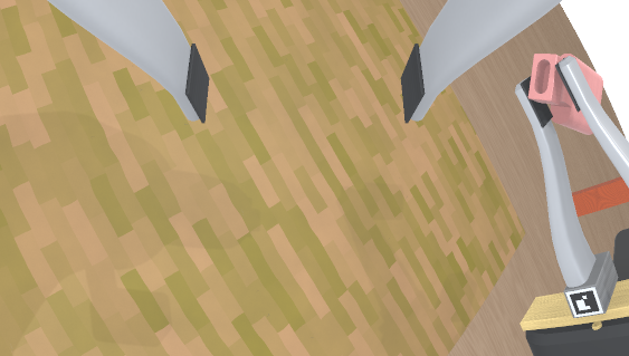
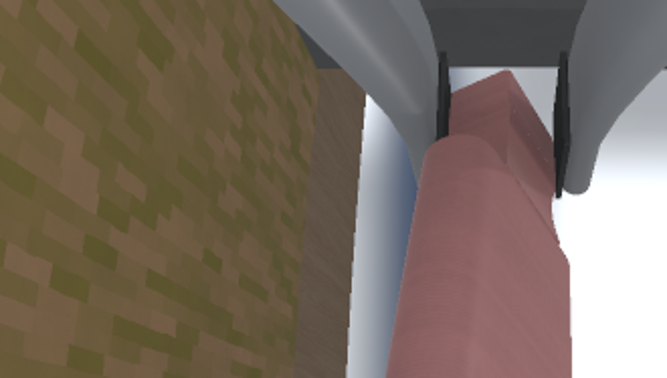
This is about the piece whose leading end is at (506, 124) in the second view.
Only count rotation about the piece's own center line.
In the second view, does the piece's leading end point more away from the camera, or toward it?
Away

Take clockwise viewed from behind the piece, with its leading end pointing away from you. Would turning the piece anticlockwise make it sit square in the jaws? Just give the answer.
No
